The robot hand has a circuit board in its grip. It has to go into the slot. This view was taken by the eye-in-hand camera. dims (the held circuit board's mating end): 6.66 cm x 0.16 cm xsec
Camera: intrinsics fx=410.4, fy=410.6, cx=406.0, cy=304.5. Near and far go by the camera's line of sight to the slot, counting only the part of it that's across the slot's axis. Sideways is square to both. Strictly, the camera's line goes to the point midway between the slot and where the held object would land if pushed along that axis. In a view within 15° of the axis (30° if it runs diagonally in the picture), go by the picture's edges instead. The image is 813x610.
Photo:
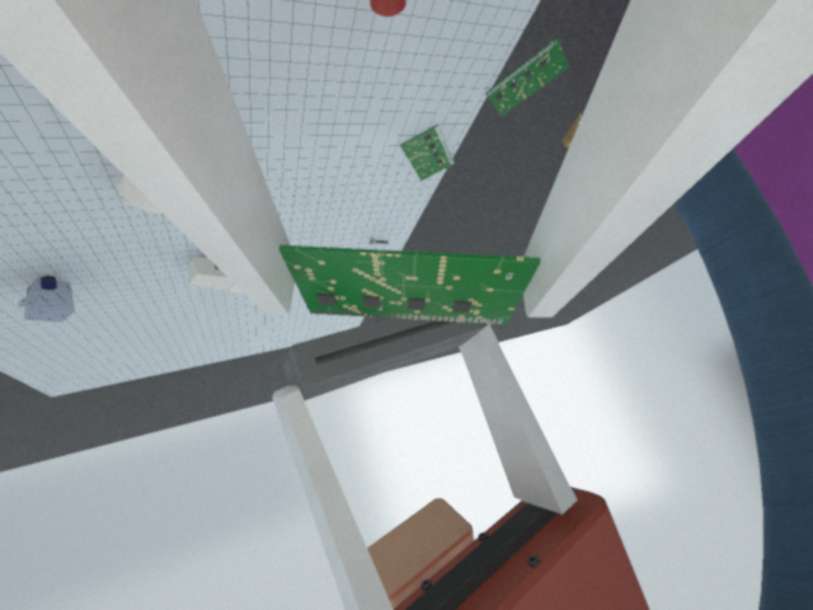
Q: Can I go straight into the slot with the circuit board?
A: Not yet. Tilt the circuit board's rear end 15 degrees to the right and 15 degrees away from the viewer, pivoting on its leading end. Roll it 29 degrees anticlockwise, as seen from its rear end. Shift the circuit board 2 mm to the right and 3 mm away from the viewer. Then guide it straight in.

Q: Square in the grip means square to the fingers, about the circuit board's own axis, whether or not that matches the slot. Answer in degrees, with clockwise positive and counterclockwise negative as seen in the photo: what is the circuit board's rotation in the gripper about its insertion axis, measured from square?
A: +3°

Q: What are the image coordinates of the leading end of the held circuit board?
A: [408, 317]

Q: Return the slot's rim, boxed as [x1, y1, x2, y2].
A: [316, 310, 469, 363]

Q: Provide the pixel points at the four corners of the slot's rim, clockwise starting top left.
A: [316, 356], [467, 310], [469, 316], [318, 363]

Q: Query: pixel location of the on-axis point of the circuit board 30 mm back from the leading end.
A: [408, 272]

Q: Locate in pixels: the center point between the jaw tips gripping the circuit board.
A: [408, 290]

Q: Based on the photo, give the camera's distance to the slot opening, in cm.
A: 15.6 cm

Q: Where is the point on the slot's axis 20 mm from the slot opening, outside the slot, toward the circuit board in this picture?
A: [421, 311]

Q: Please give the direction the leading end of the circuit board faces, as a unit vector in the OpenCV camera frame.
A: [0.00, 0.44, 0.90]

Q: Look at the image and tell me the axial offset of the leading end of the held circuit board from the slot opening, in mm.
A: 17 mm

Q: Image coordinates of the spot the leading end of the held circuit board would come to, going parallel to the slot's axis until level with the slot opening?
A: [391, 336]

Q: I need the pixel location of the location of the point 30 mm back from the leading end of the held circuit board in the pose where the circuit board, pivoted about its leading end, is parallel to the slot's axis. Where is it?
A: [447, 272]
